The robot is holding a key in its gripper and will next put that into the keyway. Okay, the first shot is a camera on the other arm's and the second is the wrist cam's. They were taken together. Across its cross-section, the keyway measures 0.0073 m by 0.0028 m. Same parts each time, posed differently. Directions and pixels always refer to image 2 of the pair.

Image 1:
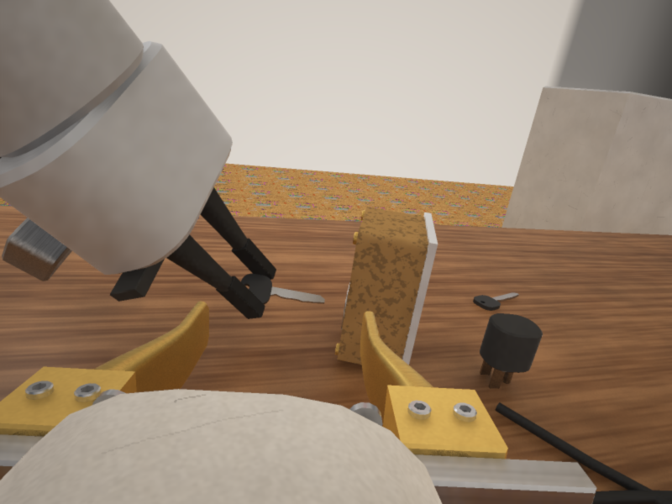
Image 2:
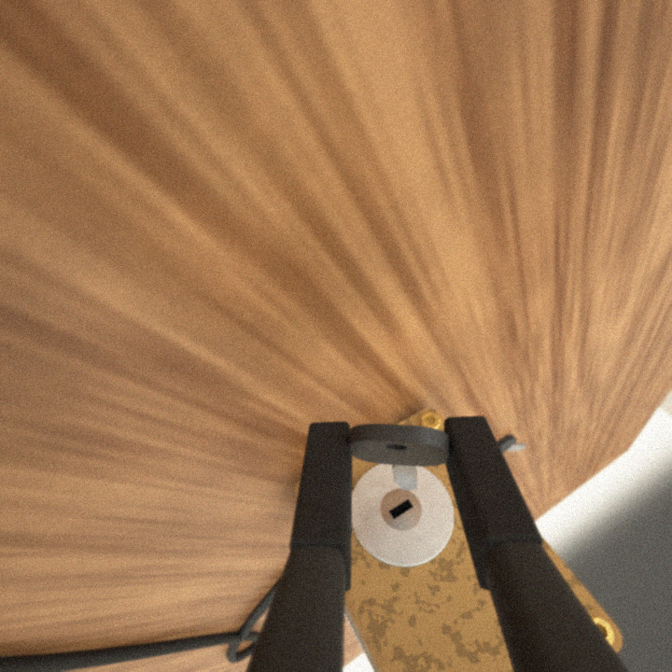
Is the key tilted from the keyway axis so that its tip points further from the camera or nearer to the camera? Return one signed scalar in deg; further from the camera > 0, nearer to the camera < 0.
+12
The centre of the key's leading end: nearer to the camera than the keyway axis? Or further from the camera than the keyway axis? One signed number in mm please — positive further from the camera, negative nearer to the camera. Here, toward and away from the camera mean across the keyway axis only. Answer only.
+2.0
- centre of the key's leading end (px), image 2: (405, 485)
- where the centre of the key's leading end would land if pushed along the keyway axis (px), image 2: (402, 502)
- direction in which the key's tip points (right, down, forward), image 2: [0.17, 0.47, 0.87]

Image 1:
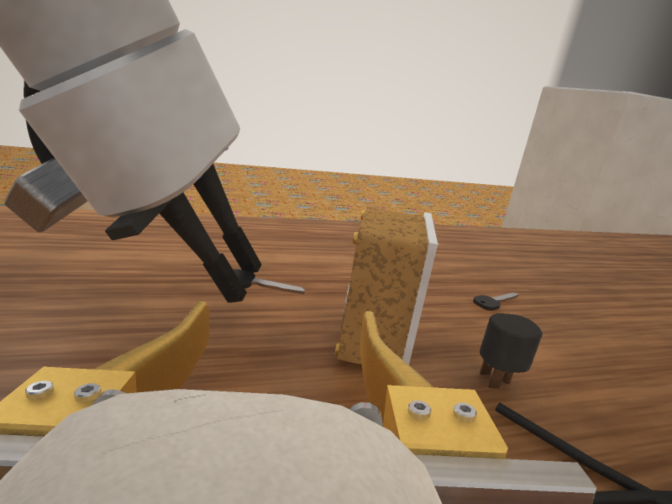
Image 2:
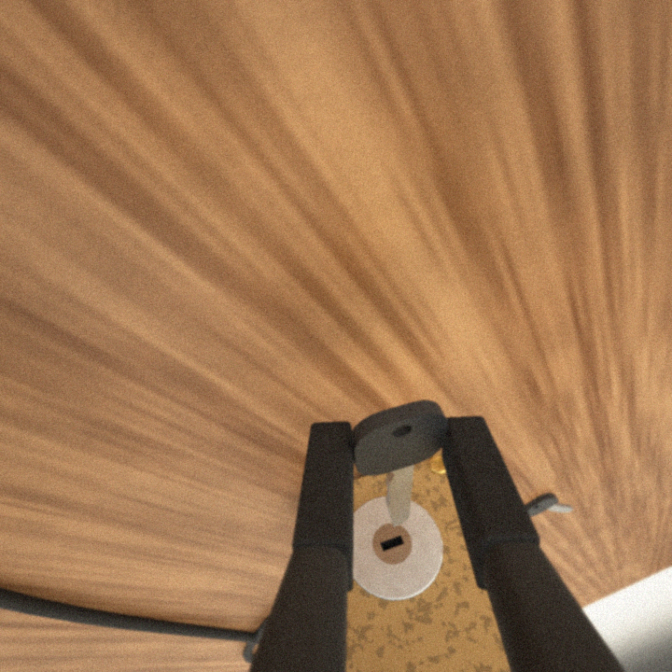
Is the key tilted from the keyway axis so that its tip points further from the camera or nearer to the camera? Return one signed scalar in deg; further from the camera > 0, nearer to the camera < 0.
0
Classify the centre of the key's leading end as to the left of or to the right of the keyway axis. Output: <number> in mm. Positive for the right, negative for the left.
+1.2
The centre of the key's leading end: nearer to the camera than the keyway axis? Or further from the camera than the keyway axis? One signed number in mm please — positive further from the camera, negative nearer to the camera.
-3.1
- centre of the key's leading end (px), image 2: (395, 521)
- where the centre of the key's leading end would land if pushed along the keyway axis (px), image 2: (396, 553)
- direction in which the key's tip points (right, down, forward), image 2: [0.08, 0.68, 0.73]

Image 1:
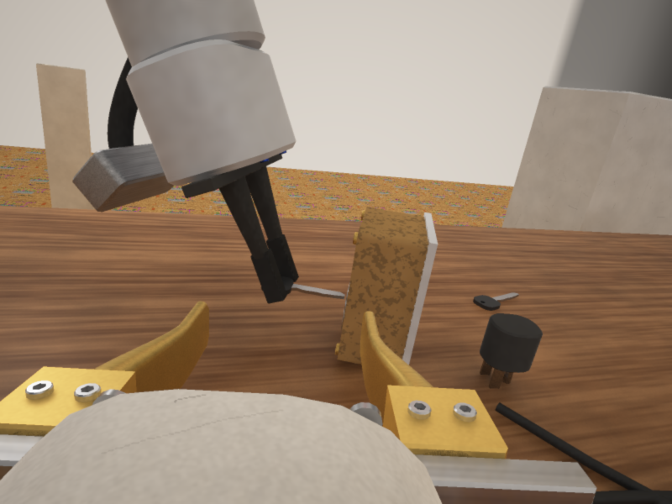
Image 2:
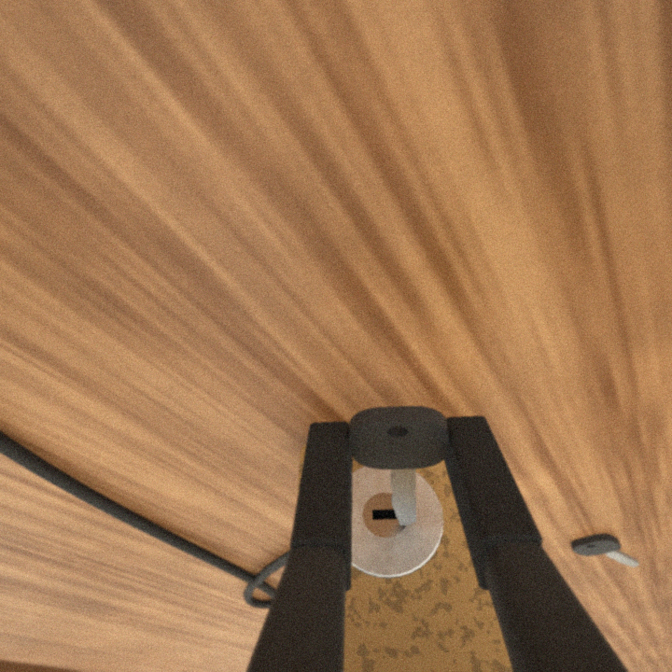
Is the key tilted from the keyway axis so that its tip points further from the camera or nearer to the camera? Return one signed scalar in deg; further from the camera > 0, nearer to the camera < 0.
0
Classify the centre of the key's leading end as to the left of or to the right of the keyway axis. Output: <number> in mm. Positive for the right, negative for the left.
+5.0
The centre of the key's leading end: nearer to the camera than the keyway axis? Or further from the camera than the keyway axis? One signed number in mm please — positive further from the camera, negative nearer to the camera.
-2.6
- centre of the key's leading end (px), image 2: (403, 521)
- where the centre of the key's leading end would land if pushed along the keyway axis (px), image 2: (403, 524)
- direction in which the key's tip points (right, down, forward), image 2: [0.13, 0.67, 0.73]

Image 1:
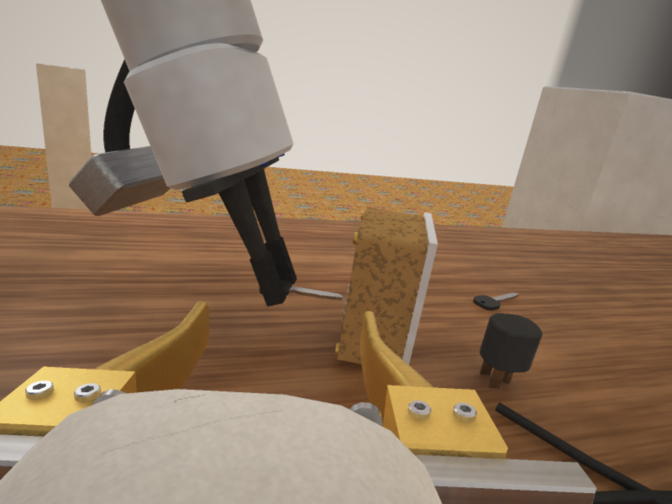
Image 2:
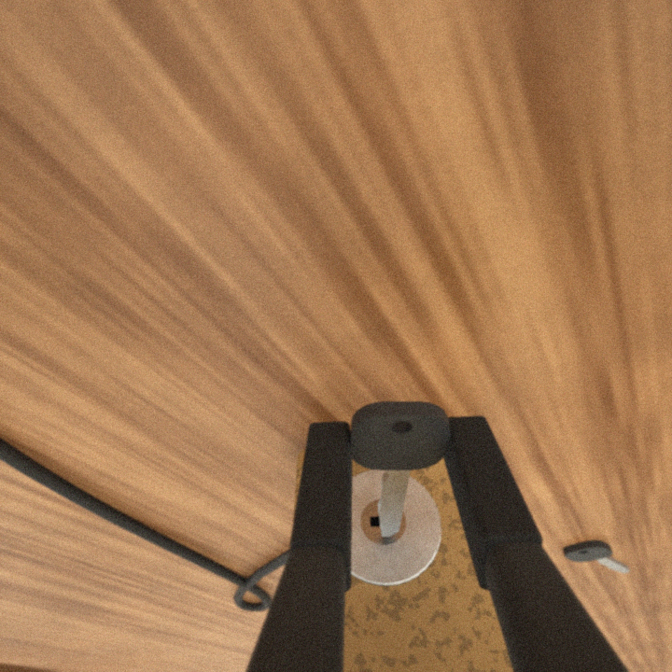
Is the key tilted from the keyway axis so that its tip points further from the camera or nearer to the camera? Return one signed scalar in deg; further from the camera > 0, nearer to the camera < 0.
-4
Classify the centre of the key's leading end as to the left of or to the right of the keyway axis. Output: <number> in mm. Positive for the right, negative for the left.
+0.5
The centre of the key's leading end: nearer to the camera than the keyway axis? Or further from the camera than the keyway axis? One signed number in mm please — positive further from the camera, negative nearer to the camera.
-4.0
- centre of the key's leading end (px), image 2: (385, 532)
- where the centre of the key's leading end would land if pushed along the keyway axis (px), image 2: (385, 536)
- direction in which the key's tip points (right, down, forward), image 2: [0.01, 0.73, 0.68]
